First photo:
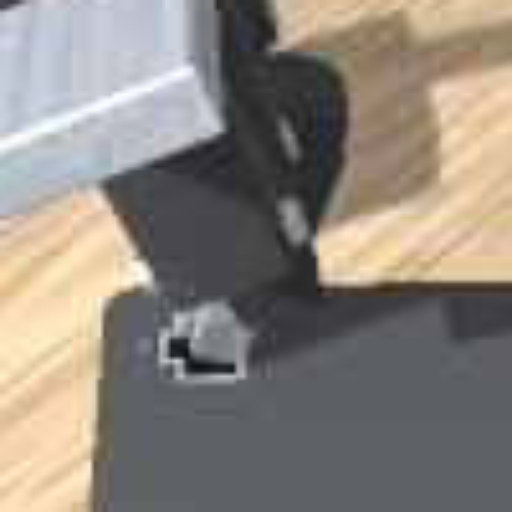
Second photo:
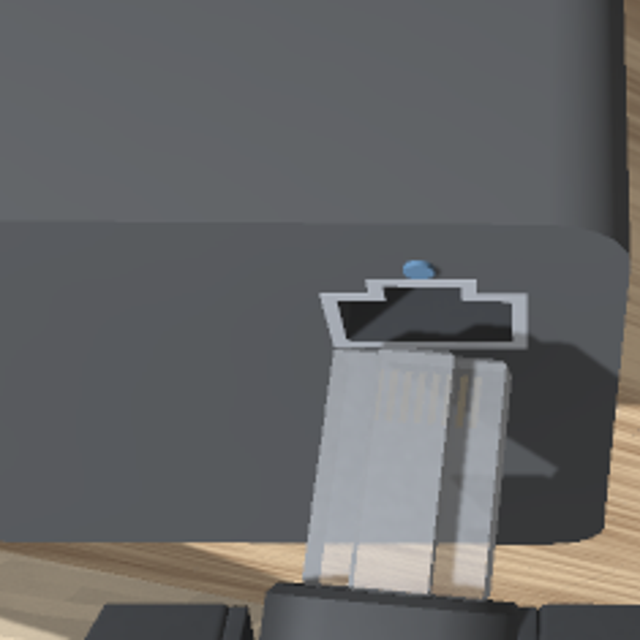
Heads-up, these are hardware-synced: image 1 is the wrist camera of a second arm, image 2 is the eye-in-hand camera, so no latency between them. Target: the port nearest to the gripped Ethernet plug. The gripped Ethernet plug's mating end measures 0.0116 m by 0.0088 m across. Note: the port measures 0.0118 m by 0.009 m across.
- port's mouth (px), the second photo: [427, 321]
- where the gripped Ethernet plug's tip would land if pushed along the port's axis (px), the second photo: [427, 325]
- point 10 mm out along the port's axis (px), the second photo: [418, 463]
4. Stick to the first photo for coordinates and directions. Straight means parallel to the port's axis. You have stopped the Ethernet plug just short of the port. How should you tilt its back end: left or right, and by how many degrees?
Left, 15°
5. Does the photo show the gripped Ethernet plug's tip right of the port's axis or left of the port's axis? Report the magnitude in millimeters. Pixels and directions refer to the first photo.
1 mm right
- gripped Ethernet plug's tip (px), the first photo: [215, 331]
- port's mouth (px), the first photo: [210, 346]
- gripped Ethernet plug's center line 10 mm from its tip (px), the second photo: [407, 512]
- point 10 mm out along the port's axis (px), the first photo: [209, 284]
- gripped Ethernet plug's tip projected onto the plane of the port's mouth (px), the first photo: [215, 346]
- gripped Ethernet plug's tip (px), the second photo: [425, 359]
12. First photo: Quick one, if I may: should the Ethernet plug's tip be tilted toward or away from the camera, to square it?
Toward
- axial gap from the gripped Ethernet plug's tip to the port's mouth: 3 mm
